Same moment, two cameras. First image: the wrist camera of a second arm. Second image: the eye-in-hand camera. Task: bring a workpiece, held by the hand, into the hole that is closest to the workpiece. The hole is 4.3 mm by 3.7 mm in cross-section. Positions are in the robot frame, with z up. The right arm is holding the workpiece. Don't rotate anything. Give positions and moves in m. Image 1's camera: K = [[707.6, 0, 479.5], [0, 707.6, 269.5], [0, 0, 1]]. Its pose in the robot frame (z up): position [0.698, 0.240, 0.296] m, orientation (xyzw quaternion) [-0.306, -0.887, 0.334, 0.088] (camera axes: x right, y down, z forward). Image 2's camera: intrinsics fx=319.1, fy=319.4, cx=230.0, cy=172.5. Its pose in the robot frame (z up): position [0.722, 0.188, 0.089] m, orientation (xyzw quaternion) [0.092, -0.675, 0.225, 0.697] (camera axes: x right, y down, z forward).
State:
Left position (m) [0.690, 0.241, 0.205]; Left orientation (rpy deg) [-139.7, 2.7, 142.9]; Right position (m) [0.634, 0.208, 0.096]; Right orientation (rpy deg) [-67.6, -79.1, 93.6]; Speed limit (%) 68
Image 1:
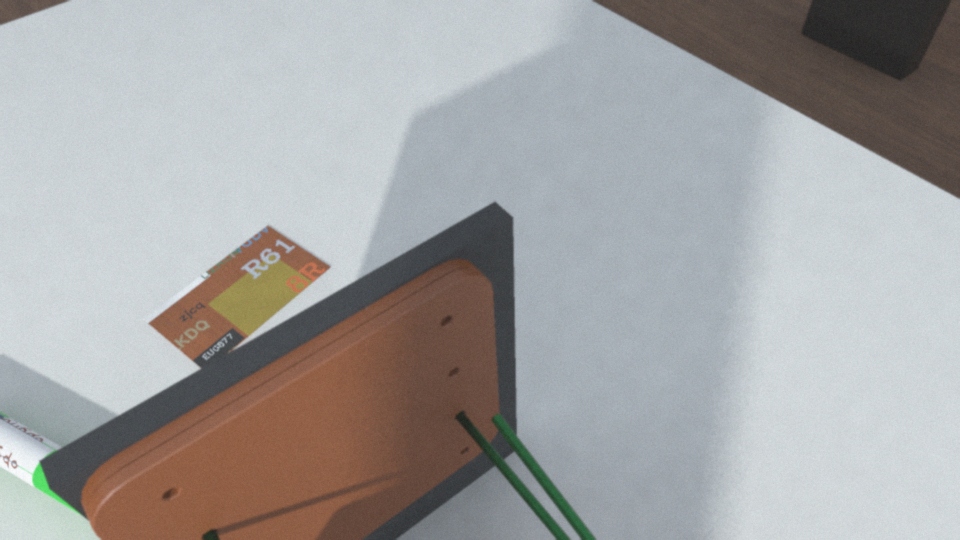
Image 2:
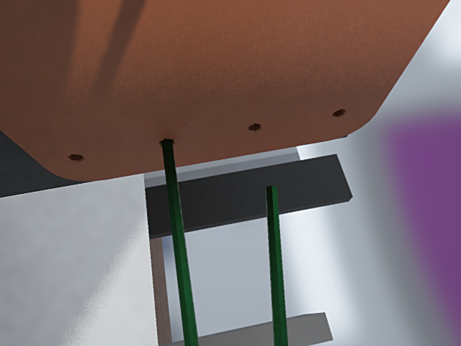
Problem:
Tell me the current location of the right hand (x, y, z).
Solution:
[0.634, 0.208, 0.096]
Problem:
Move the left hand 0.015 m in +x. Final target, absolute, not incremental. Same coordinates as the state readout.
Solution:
[0.705, 0.241, 0.205]
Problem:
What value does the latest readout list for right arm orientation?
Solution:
[-67.6, -79.1, 93.6]
